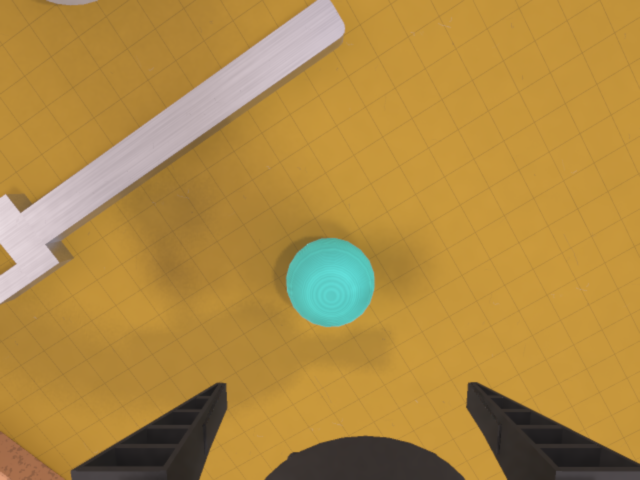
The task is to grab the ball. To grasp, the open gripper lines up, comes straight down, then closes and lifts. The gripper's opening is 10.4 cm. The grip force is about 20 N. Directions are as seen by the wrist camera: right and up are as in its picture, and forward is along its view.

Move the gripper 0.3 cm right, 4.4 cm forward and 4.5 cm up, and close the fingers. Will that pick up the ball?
Yes.

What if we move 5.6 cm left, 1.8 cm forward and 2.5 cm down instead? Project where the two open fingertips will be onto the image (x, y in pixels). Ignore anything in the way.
(121, 430) and (335, 430)
